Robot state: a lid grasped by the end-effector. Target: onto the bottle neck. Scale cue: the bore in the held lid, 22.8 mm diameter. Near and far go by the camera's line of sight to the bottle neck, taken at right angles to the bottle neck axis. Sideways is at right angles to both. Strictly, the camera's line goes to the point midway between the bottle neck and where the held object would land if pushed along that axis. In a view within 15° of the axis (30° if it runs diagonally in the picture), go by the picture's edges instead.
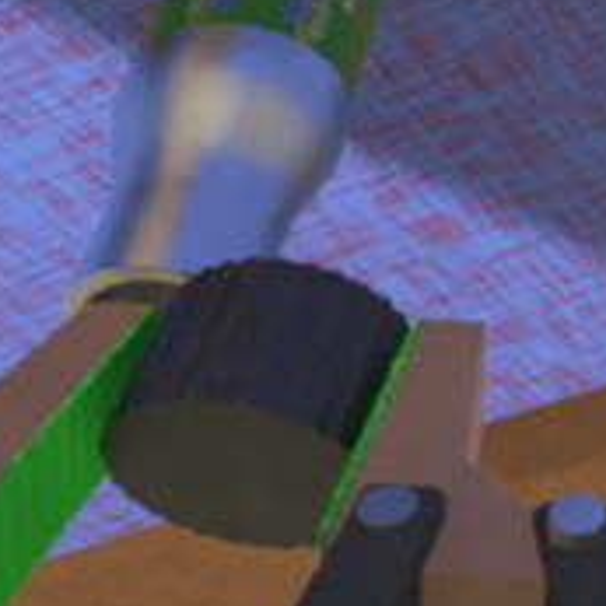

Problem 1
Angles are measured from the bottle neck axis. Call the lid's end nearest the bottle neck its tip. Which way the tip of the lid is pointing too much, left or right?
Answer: It points too much to the right.

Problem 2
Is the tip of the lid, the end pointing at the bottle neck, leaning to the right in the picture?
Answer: Yes

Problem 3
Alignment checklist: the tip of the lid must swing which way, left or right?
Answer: left

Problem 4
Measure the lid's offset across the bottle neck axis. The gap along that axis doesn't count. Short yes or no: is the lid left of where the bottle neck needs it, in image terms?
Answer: No

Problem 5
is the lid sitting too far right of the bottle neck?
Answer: yes

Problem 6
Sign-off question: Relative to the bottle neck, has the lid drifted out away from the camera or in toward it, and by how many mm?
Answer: In toward the camera, 9.5 mm
